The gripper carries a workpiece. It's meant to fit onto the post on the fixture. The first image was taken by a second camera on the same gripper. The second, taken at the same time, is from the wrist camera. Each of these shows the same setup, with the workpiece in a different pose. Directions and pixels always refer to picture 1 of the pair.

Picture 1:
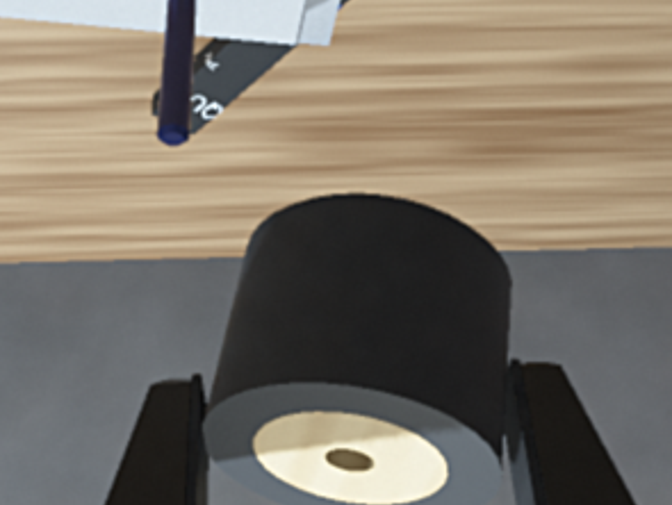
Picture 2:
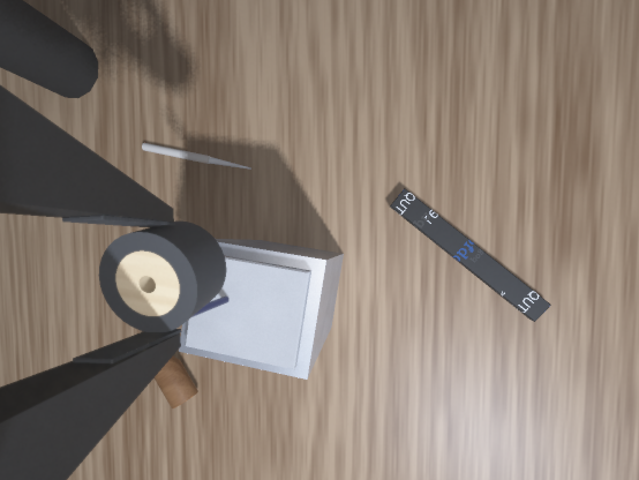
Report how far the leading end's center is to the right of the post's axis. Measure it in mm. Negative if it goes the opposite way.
22
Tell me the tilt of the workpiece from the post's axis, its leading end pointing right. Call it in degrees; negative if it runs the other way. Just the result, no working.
11
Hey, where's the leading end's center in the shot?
(377, 270)
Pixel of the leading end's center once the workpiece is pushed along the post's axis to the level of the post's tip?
(372, 205)
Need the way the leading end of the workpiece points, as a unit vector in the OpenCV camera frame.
[0.15, -0.71, 0.69]
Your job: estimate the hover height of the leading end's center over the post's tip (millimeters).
9

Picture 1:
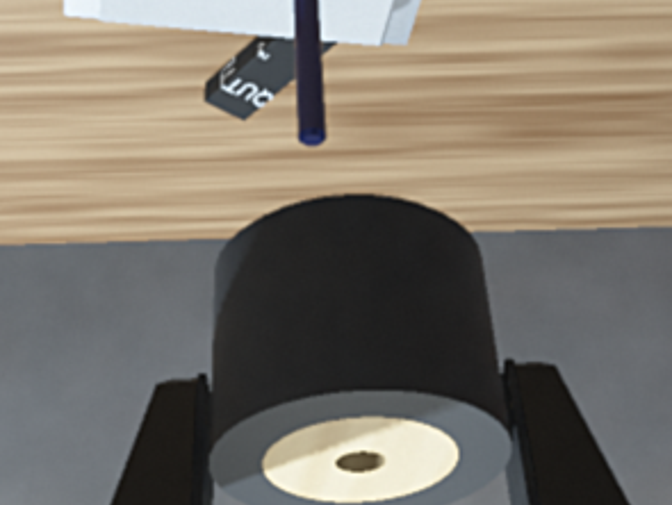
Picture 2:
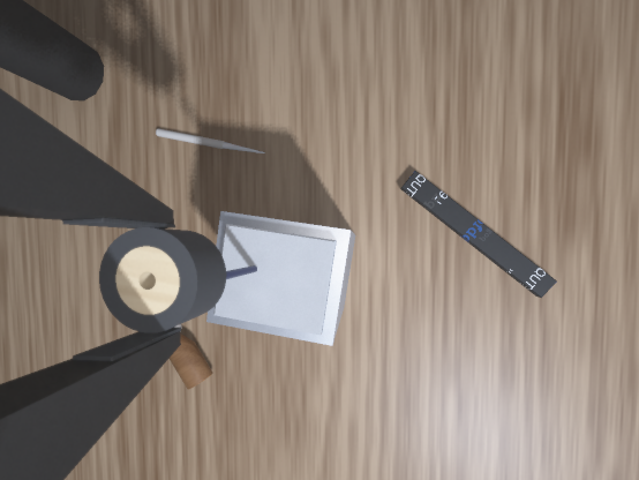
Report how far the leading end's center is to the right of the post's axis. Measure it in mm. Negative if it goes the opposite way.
3
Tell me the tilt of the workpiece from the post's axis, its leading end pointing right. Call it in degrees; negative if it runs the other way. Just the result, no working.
0
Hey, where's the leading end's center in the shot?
(348, 268)
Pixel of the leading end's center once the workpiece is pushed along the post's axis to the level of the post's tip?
(339, 134)
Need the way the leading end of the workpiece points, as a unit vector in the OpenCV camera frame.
[-0.05, -0.73, 0.69]
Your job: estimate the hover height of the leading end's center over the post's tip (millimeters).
19

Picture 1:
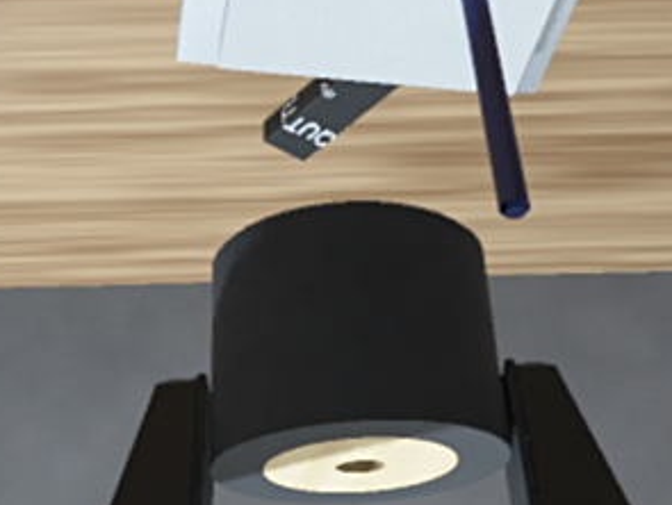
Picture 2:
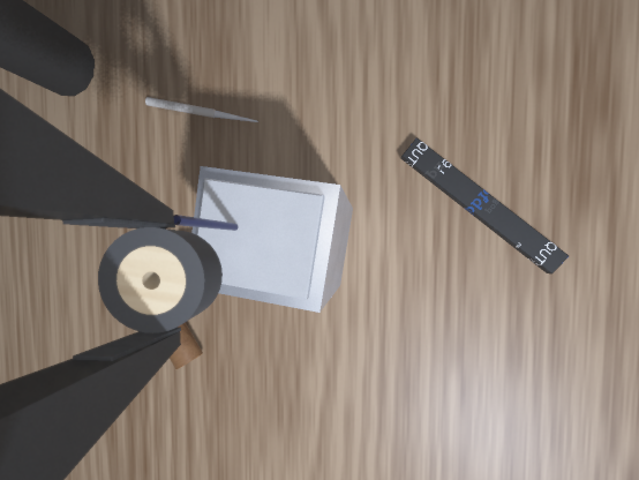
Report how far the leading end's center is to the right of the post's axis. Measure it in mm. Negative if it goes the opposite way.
-19
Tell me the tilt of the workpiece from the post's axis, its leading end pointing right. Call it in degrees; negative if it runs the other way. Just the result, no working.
1
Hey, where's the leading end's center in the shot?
(347, 259)
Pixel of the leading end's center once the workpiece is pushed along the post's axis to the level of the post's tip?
(346, 233)
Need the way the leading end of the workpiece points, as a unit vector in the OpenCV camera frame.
[-0.05, -0.82, 0.57]
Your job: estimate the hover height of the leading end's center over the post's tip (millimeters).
3
